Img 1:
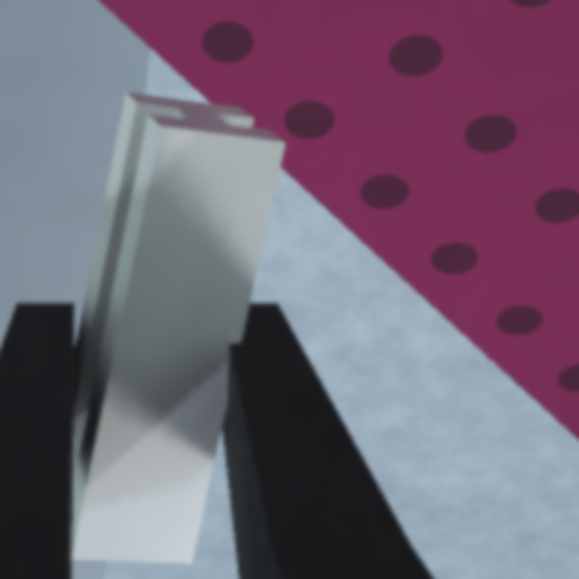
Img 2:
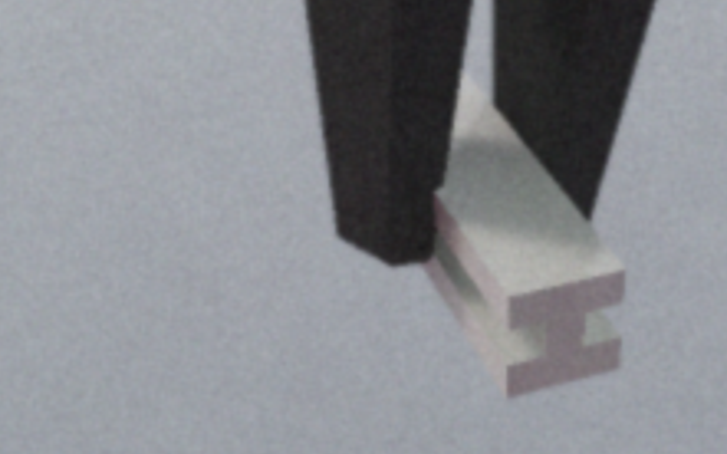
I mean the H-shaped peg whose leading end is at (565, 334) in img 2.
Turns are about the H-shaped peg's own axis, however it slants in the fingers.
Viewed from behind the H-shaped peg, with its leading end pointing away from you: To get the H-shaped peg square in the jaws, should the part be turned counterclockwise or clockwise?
counterclockwise
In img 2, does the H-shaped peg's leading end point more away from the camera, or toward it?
toward
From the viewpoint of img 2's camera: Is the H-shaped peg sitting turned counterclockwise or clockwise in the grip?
counterclockwise
